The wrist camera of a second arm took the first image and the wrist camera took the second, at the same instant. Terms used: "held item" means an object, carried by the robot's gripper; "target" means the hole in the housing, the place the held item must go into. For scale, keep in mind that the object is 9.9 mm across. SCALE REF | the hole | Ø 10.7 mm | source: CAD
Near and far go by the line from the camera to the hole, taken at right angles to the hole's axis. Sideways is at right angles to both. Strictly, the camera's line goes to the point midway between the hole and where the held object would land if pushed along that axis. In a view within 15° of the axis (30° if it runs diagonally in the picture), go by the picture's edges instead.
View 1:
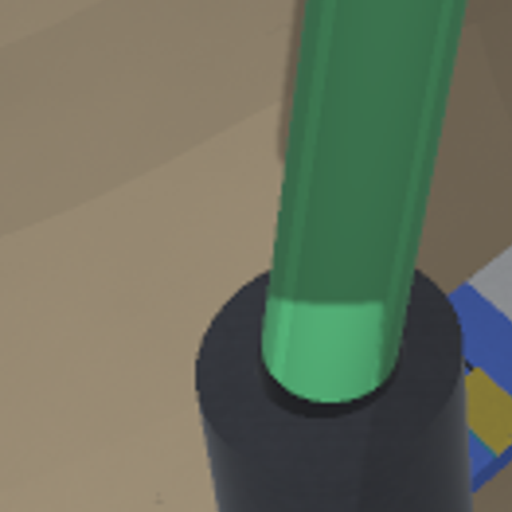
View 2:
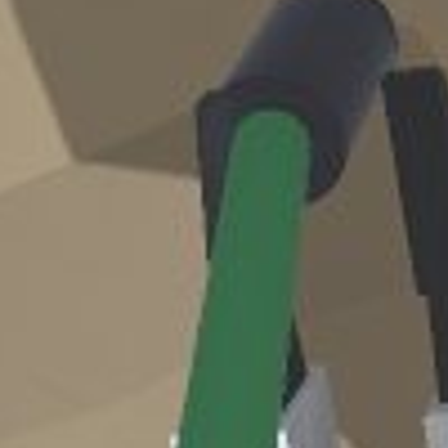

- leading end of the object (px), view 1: (330, 342)
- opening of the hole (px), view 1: (330, 355)
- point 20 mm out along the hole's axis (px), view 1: (307, 160)
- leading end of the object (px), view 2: (271, 144)
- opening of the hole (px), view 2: (273, 142)
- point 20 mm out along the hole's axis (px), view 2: (233, 216)
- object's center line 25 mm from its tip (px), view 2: (257, 238)
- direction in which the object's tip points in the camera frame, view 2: [0.00, -0.40, 0.92]
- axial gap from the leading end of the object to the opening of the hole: 1.0 mm
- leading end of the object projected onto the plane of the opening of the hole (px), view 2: (273, 140)
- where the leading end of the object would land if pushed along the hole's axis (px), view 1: (331, 351)
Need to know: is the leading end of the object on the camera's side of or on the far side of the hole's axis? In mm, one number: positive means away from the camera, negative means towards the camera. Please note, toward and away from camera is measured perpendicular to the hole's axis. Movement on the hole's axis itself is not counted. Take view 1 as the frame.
0.3
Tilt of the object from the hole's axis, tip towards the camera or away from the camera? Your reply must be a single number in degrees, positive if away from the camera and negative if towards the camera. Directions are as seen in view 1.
4
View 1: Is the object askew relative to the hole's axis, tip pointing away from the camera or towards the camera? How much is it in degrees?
4° away
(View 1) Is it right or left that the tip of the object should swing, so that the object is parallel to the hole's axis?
right
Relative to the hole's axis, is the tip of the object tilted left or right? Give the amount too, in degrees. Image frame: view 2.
9° left
